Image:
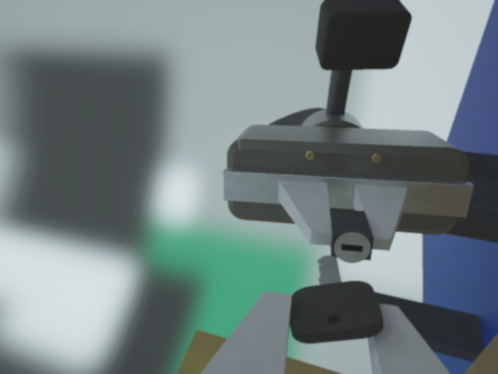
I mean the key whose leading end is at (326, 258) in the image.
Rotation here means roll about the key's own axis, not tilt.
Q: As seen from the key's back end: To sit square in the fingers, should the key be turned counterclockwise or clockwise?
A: clockwise
